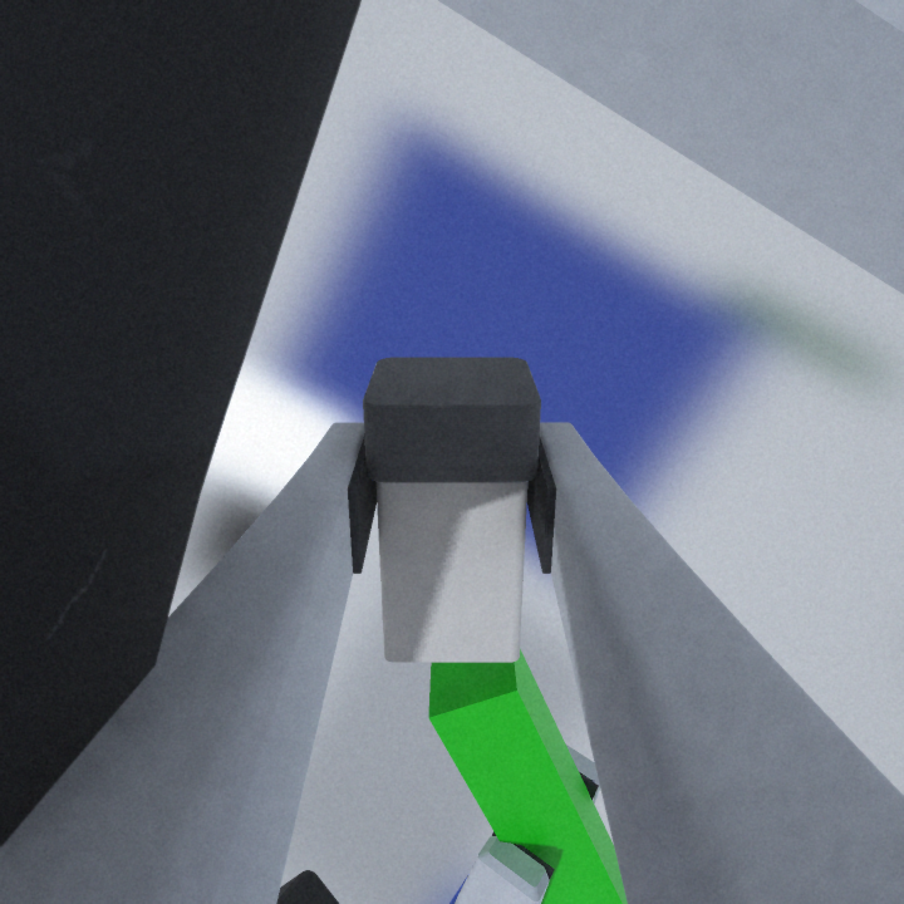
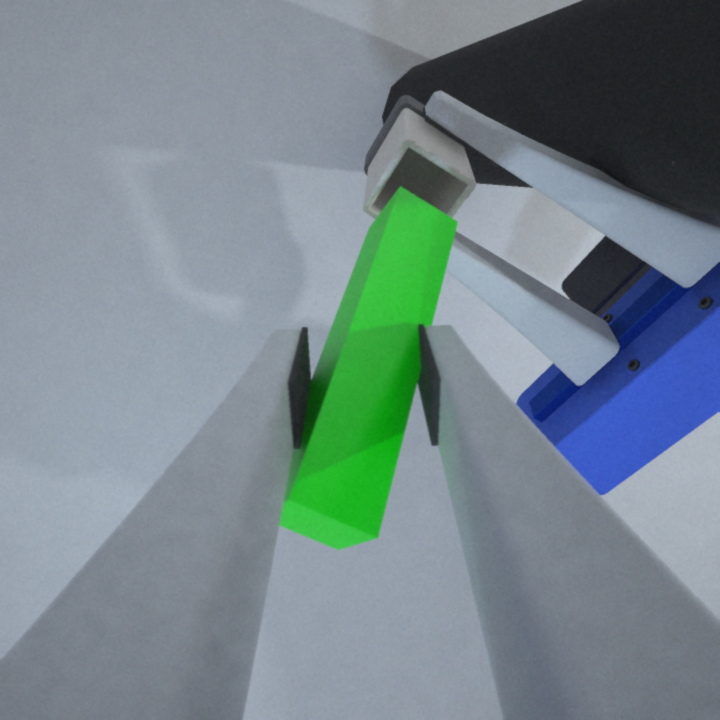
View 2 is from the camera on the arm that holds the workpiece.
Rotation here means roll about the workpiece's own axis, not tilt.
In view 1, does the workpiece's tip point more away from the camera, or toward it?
Toward
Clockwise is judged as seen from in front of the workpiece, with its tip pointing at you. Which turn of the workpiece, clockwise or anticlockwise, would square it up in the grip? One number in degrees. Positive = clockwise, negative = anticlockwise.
27.7
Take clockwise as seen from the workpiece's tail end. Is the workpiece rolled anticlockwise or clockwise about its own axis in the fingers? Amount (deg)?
Clockwise, 27.7°
